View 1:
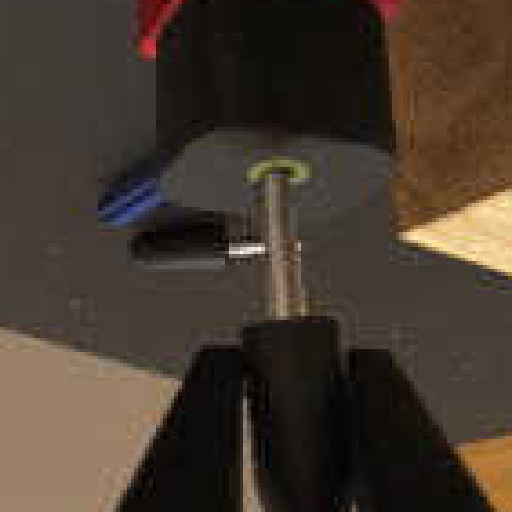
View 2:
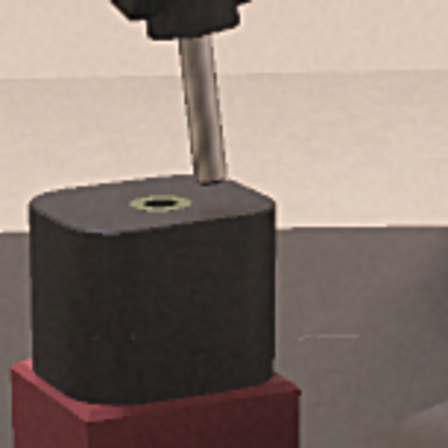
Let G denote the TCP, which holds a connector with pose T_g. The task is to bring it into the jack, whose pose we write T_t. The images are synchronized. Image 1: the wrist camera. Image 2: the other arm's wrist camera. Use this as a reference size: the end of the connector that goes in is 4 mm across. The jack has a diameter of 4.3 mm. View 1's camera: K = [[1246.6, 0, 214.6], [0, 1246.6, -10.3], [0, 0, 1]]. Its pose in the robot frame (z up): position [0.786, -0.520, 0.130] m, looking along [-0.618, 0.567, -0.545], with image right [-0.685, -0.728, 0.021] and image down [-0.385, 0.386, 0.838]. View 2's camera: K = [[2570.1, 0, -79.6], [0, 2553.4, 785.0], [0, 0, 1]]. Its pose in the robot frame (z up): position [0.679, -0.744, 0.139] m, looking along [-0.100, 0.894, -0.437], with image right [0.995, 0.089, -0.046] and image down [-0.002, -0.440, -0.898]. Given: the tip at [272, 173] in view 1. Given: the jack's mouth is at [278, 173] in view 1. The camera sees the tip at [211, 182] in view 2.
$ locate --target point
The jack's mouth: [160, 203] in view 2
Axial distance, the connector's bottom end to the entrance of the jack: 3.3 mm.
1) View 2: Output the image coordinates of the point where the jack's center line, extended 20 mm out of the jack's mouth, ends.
[159, 36]
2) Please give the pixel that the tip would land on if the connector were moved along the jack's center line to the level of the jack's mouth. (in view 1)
[271, 147]
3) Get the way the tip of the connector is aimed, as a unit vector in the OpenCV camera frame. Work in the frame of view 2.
[0.16, 0.90, 0.40]
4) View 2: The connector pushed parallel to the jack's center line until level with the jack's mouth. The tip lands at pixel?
[211, 210]
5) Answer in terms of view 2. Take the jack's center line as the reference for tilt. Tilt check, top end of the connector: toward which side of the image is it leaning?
Left
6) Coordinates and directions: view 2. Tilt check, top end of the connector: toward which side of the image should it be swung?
Right
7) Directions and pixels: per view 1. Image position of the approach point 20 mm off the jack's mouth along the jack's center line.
[287, 332]
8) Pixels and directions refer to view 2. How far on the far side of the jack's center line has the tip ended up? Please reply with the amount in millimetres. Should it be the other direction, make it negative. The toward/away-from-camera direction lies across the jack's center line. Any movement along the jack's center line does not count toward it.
-4
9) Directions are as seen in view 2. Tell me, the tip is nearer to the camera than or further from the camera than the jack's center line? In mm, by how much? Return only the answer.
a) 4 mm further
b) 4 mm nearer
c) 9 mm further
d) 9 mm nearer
b
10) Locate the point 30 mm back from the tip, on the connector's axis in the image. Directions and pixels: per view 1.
[301, 441]
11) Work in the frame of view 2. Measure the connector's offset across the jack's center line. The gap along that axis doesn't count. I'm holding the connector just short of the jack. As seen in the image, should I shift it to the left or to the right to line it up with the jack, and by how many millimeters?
To the left, 6 mm
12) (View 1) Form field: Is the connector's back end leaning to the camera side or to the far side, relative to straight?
The back end leans 6° to the far side.
